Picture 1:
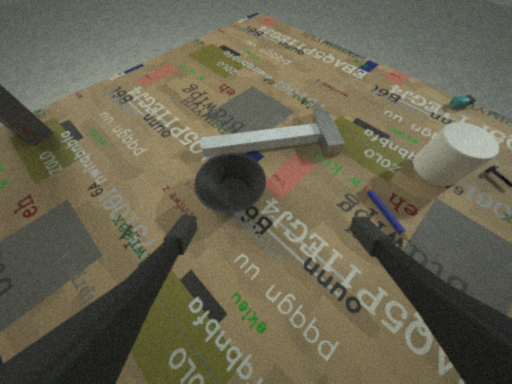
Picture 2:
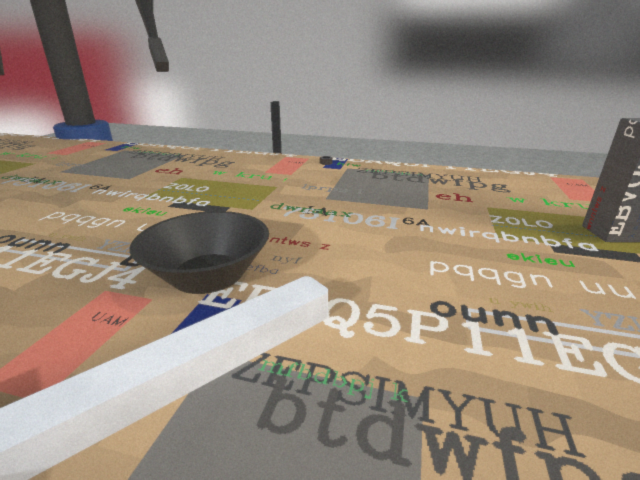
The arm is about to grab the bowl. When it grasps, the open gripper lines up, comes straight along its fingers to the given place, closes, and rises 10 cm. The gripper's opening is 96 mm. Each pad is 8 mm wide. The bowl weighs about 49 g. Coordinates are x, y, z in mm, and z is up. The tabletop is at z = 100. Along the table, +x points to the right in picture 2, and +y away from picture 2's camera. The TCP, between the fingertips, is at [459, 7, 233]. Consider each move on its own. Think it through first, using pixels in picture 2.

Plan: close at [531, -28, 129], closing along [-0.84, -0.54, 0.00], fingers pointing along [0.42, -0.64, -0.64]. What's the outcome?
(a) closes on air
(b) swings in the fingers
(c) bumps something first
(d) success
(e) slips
Open fingertips: [125, 236] and [251, 208]
Their height above the table: 29 mm
Way in: clear.
The fingers overlap it by 7 mm from their tips.
They meet a corner or a slope.
That's too steep for friction to hold.
Answer: e

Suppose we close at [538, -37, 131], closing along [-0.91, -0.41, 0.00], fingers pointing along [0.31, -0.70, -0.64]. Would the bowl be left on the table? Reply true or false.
Open fingertips: [126, 234] and [260, 212]
Their height above the table: 31 mm
Way in: clear.
The fingers overlap it by 3 mm from their tips.
They meet a corner or a slope.
That's too steep for friction to hold.
Answer: true
